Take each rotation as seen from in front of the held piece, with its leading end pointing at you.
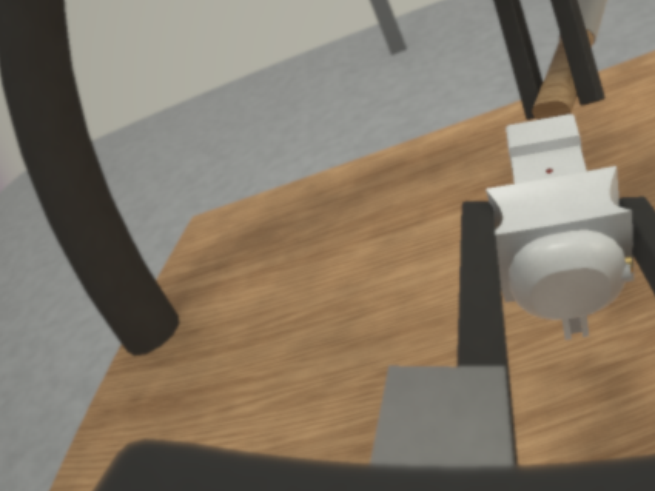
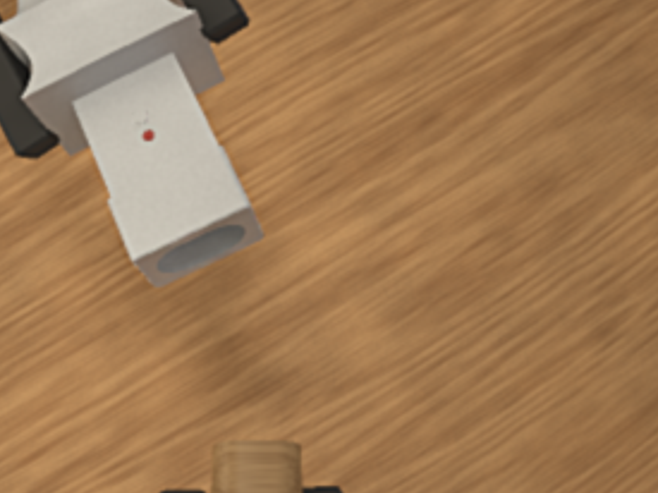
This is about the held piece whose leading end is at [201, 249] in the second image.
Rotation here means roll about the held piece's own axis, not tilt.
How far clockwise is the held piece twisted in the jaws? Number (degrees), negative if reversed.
11

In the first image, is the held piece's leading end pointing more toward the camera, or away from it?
Away

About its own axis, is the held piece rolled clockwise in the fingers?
Yes
